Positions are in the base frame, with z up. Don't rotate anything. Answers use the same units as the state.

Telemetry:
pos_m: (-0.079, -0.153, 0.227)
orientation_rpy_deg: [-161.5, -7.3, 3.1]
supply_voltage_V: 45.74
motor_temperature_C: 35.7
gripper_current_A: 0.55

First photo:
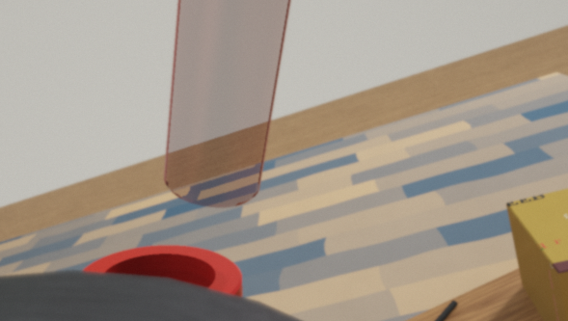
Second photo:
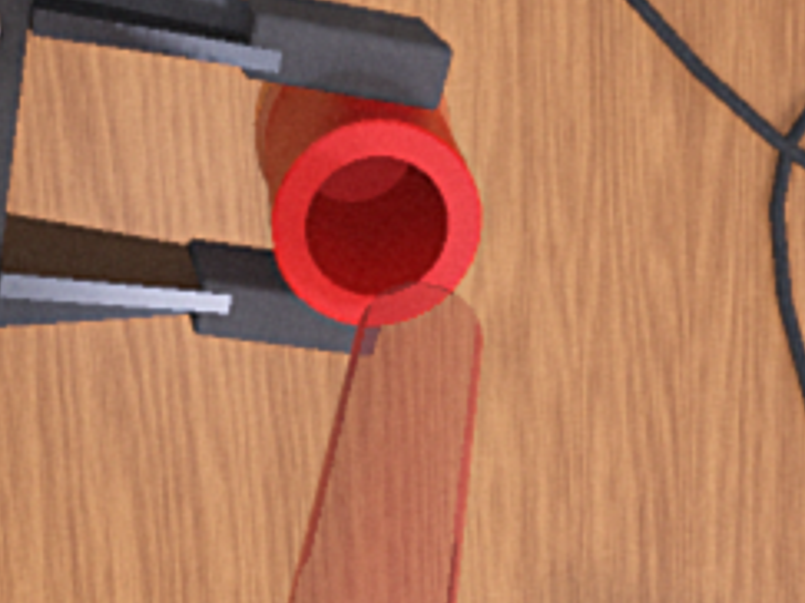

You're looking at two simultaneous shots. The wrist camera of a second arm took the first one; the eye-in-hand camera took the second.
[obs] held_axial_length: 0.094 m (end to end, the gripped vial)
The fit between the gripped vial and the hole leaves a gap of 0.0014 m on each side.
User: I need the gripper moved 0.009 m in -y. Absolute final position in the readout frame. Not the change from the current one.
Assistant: (-0.079, -0.162, 0.227)
